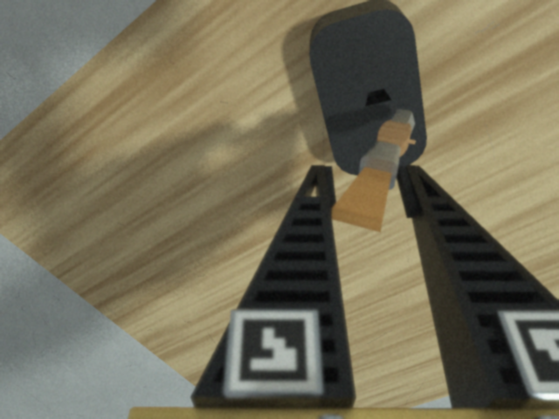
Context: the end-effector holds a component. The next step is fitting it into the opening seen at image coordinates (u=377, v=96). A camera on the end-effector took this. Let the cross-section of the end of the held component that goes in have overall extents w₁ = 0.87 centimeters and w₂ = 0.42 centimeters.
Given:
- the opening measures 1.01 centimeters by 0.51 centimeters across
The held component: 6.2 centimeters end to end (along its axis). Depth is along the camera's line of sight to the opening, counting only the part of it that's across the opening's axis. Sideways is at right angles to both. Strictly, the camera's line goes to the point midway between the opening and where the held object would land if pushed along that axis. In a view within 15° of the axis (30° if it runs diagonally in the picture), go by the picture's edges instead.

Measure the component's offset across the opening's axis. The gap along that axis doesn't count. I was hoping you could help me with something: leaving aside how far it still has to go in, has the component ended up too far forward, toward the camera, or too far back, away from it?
back

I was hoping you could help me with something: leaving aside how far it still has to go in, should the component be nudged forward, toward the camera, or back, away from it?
forward

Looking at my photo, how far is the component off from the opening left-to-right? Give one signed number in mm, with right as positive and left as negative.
+7.0 mm

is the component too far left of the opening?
no

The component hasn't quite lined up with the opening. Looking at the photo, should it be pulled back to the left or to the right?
It should be pulled back to the left.

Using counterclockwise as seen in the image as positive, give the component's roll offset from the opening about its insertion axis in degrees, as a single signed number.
-16.8

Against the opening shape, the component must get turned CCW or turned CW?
CCW

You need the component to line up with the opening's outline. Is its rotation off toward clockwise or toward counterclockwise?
It's off toward clockwise.

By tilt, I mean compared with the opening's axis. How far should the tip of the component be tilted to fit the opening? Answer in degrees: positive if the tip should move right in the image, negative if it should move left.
-20.5°

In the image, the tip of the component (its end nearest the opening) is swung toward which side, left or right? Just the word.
right
